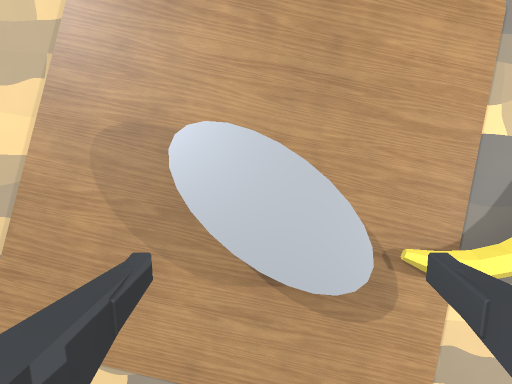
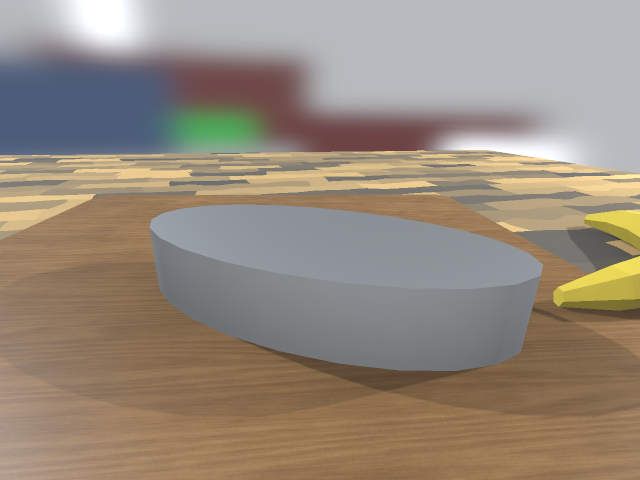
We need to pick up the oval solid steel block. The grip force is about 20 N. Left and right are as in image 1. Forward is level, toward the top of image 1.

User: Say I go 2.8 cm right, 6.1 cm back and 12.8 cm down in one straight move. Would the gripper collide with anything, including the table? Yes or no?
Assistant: No
